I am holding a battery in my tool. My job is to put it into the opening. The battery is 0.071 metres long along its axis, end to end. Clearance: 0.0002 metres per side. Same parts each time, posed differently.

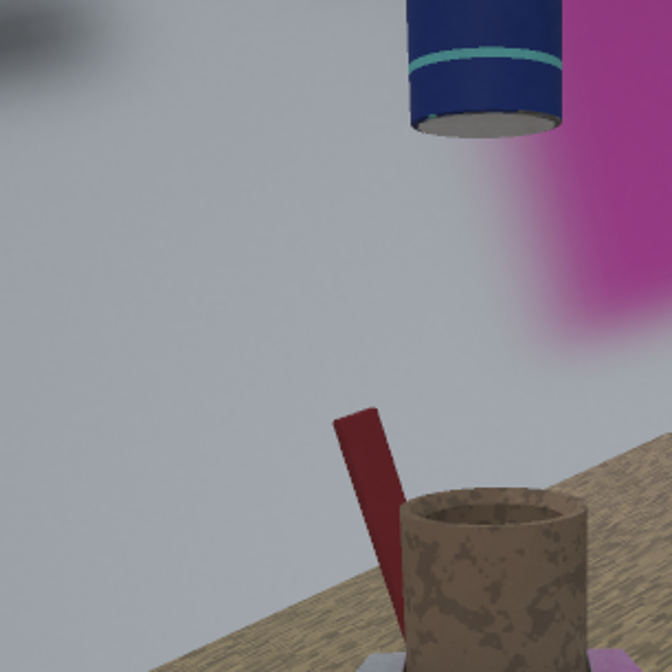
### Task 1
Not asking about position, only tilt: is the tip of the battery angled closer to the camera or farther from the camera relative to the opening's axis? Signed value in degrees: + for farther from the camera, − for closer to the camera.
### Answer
0
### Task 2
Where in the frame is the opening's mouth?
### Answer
(493, 505)
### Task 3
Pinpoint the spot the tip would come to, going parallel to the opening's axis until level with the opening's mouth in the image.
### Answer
(493, 505)

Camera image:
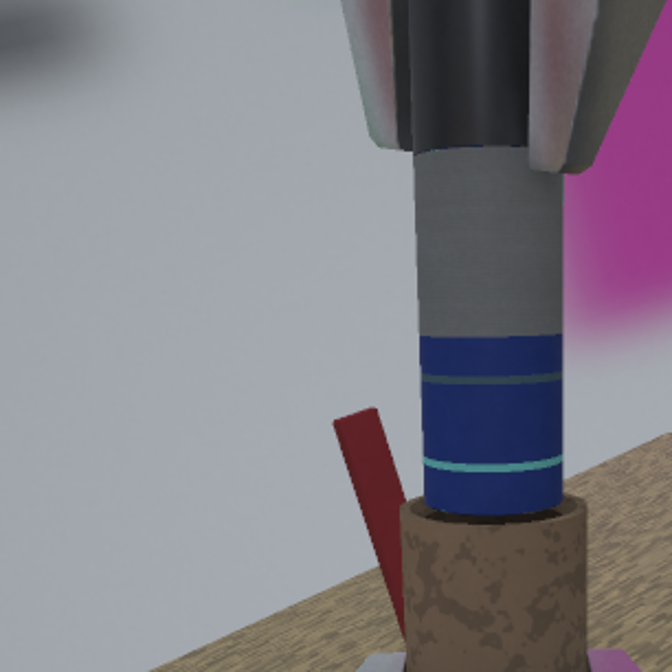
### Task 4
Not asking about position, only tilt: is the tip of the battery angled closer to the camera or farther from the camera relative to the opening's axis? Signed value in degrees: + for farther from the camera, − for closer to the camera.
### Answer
0
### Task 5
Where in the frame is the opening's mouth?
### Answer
(493, 505)
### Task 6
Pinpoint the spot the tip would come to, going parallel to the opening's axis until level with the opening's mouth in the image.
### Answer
(493, 505)

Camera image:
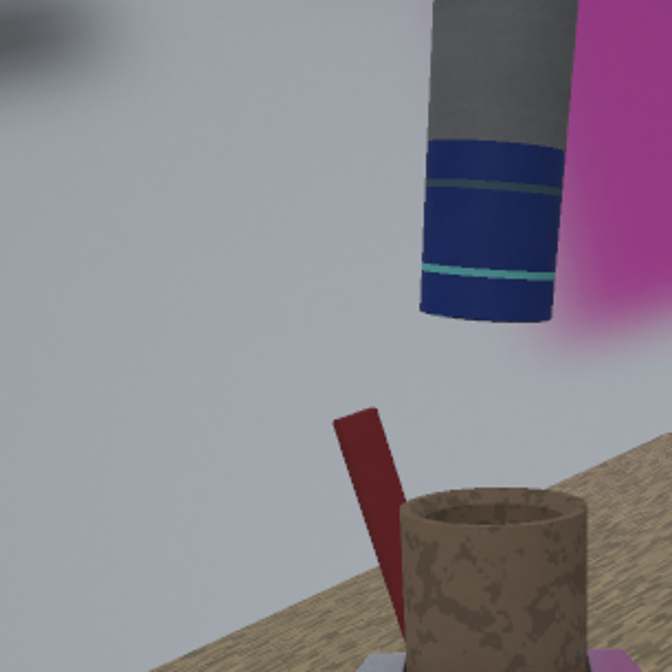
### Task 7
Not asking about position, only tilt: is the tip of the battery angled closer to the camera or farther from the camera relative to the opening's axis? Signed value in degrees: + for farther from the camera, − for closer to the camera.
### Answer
4
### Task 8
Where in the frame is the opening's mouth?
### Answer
(493, 505)
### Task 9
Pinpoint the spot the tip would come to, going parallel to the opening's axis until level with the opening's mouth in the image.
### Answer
(489, 488)

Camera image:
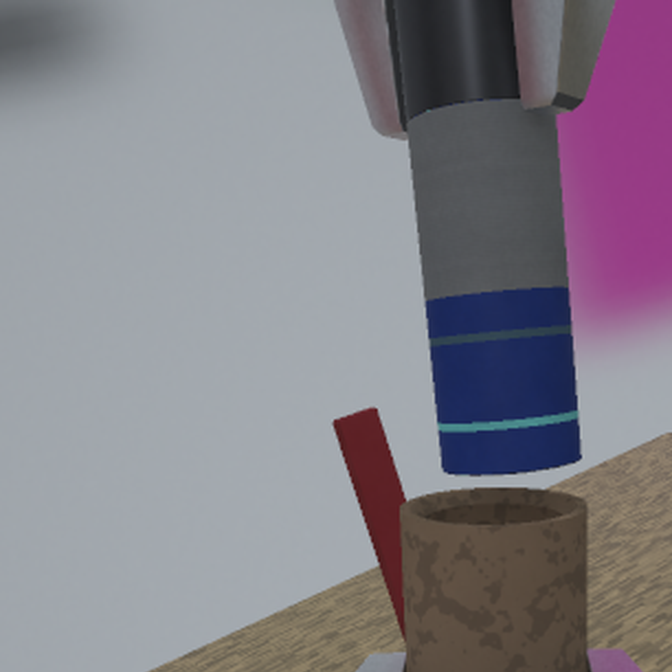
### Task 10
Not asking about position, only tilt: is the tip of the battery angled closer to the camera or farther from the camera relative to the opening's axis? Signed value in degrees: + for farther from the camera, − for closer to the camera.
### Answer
-3
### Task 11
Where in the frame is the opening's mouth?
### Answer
(493, 505)
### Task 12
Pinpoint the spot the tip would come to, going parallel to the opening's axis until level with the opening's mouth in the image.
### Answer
(512, 505)

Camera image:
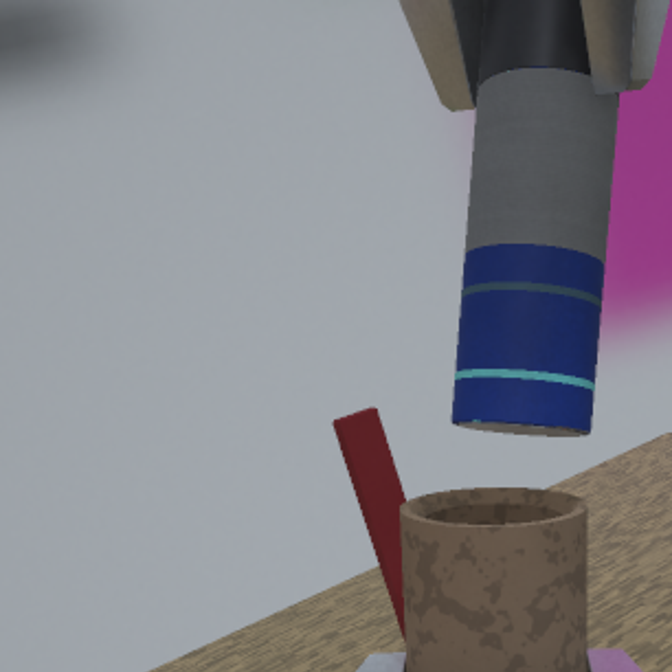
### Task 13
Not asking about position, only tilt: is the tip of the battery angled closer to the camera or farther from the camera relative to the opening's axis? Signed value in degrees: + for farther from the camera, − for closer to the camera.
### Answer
-12
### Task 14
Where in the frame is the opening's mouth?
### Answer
(493, 505)
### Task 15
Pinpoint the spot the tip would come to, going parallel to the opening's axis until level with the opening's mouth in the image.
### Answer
(521, 503)

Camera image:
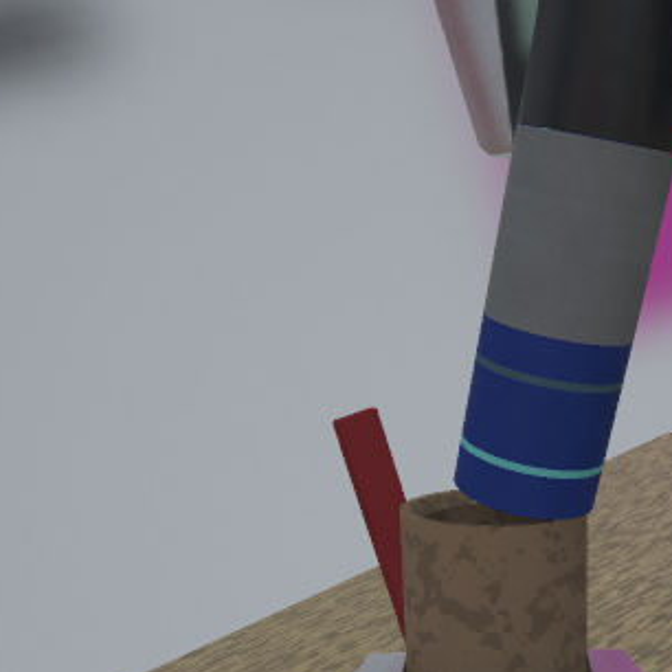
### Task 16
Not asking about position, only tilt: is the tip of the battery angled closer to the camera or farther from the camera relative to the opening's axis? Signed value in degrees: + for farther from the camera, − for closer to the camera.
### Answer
8
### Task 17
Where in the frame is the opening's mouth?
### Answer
(493, 505)
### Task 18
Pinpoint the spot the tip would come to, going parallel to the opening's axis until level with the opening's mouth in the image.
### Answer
(523, 509)

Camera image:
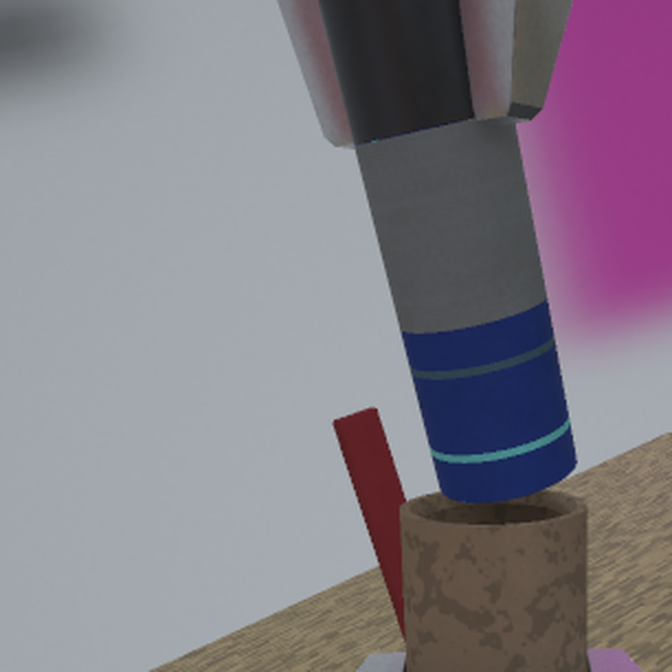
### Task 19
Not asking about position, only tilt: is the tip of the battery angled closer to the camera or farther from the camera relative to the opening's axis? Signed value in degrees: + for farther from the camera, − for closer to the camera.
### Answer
10
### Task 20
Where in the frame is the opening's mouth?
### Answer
(493, 505)
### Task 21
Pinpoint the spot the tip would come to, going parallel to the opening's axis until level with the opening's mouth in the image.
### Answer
(508, 506)

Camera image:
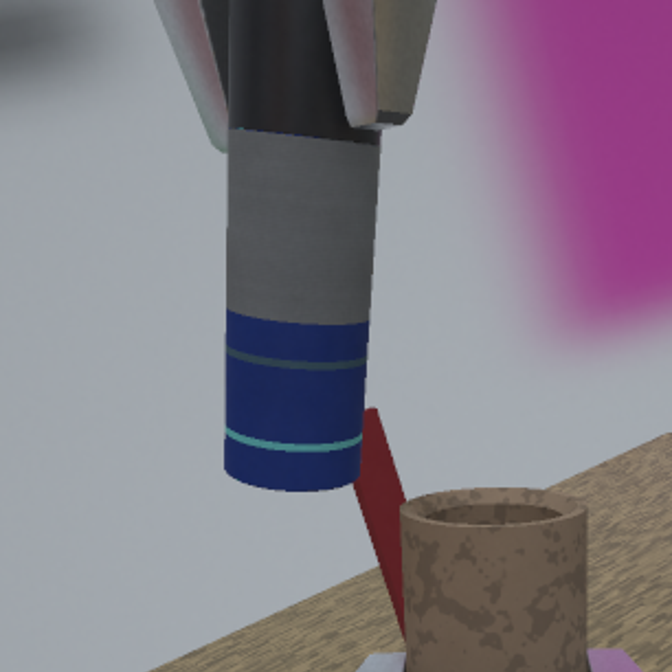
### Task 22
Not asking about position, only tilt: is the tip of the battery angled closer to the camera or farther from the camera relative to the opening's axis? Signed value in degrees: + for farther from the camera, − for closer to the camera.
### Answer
8
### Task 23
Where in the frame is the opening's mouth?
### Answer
(493, 505)
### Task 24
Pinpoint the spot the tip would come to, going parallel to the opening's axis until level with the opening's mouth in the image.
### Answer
(295, 500)
